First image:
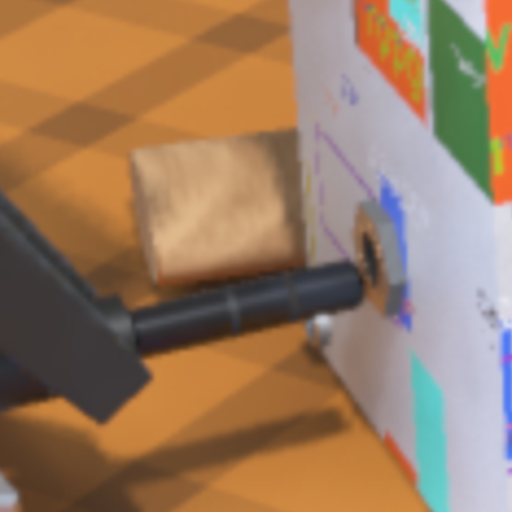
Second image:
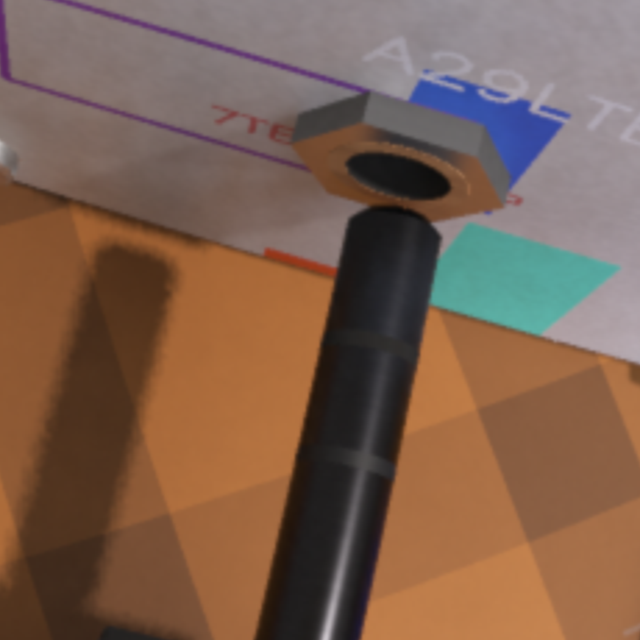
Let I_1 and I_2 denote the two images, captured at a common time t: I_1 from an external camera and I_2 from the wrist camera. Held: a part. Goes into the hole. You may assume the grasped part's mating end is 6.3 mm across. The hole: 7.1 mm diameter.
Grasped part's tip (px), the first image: x=359, y=282
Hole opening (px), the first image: x=370, y=259
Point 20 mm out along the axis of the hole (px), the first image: x=214, y=293
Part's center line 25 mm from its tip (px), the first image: x=164, y=327
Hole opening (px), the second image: x=398, y=176
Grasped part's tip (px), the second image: x=397, y=217
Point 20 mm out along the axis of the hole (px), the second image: x=322, y=471
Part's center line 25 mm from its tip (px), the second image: x=318, y=590
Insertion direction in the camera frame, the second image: [0.25, -0.88, 0.41]
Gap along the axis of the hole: 1.9 mm
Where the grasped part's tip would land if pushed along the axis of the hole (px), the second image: x=403, y=192
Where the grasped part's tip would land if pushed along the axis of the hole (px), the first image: x=373, y=278

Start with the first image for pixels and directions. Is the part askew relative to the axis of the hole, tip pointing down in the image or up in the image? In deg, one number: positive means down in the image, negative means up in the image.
-1

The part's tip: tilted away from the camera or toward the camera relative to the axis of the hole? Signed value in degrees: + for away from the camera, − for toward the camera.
2

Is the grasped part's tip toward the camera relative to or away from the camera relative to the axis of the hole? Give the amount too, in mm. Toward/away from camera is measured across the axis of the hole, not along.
Away, 0.3 mm

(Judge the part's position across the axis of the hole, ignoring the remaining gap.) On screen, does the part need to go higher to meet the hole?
Yes

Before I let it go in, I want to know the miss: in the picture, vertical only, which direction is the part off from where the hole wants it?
Down
